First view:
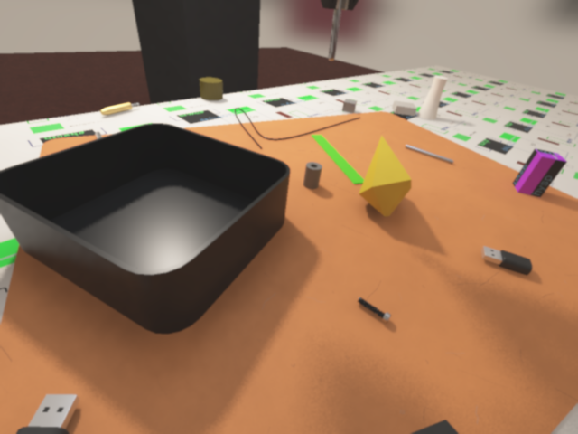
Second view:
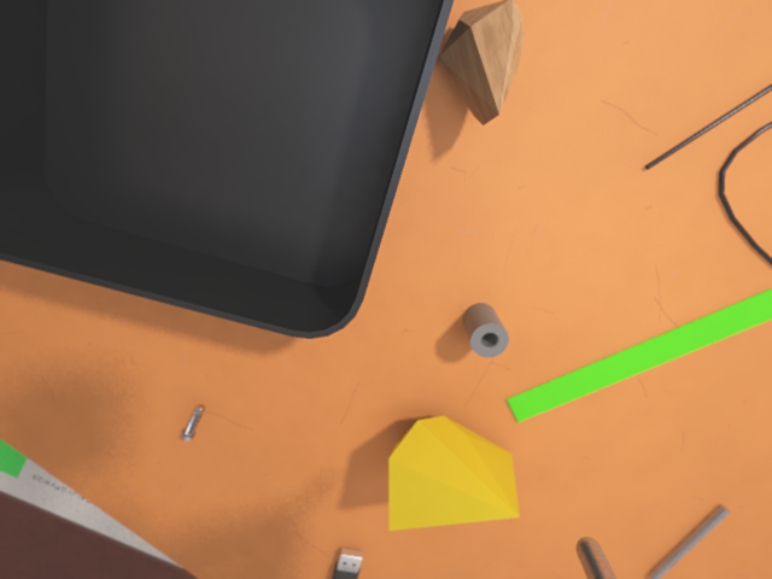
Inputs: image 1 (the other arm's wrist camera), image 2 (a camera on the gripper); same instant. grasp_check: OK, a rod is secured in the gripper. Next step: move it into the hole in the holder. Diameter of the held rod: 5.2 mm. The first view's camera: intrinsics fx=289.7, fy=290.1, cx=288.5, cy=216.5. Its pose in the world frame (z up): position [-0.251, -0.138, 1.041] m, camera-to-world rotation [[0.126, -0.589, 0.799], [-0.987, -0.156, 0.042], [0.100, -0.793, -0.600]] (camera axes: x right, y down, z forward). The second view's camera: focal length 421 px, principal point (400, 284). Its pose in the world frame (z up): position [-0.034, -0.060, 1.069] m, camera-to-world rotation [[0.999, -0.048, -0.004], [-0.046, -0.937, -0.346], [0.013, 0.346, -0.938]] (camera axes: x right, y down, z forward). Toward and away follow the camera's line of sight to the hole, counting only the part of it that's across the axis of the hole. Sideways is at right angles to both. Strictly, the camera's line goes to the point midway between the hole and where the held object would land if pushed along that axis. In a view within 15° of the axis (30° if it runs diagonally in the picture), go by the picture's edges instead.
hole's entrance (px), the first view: (314, 165)
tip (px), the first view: (331, 60)
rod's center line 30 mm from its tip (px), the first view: (337, 13)
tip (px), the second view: (584, 540)
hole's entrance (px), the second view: (489, 340)
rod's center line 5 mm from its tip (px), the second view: (594, 562)
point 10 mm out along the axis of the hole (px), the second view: (495, 353)
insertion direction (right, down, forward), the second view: [-0.01, -0.35, 0.94]
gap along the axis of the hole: 89 mm
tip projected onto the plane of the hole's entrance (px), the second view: (491, 339)
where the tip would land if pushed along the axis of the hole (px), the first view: (313, 165)
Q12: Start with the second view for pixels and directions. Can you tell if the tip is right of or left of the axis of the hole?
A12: right
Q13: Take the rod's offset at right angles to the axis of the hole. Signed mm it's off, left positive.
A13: -1 mm
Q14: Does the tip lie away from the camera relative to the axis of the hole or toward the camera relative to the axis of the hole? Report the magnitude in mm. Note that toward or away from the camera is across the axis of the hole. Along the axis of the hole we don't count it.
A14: 0 mm
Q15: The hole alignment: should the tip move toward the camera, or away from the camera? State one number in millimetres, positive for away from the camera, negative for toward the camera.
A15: 0
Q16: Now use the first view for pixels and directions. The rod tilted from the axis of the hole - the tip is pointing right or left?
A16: right
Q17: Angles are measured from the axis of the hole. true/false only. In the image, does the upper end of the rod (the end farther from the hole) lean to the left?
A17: true
